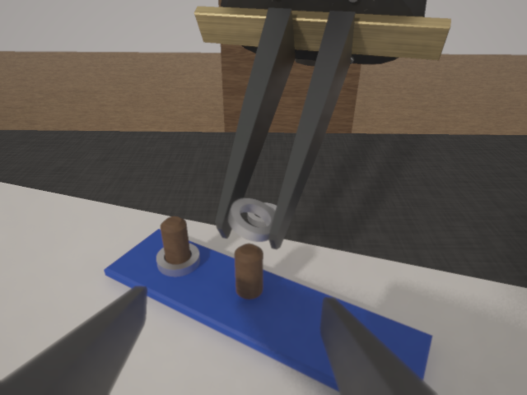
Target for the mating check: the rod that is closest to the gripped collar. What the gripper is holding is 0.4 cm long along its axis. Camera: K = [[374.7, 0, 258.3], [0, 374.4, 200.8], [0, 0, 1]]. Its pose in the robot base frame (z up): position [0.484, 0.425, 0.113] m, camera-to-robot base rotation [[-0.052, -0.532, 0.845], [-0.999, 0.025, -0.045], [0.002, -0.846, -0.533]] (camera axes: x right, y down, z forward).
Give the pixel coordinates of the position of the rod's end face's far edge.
(248, 243)
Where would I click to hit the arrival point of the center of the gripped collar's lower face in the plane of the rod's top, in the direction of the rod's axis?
(251, 241)
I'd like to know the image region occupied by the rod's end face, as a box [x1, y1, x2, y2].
[239, 243, 257, 254]
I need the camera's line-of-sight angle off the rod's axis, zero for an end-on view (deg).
51°
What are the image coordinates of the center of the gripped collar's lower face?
(251, 223)
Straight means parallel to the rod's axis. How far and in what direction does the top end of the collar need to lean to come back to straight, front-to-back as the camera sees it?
7° away from the camera
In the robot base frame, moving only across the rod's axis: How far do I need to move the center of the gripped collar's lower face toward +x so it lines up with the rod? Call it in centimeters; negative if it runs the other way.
-0.4
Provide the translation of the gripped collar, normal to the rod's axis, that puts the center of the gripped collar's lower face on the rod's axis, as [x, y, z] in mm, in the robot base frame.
[-4.1, 1.2, 0.0]
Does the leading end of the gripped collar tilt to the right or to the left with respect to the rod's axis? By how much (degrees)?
left, 20°
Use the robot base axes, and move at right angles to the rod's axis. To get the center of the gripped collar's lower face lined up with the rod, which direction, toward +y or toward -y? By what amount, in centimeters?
+y, 0.1 cm
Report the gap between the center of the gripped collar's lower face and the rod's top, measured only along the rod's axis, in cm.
0.8 cm
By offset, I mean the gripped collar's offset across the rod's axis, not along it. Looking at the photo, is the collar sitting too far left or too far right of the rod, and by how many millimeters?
Too far right, 1 mm
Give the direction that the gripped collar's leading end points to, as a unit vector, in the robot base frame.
[0.13, 0.34, -0.93]
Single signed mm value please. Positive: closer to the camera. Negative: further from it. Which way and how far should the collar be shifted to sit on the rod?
4
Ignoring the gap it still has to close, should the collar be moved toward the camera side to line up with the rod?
Yes
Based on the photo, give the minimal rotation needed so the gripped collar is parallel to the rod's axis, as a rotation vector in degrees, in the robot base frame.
[-20, 8, 0]
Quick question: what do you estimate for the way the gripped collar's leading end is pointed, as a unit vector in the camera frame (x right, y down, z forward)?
[-0.35, 0.73, 0.59]
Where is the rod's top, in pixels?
(248, 248)
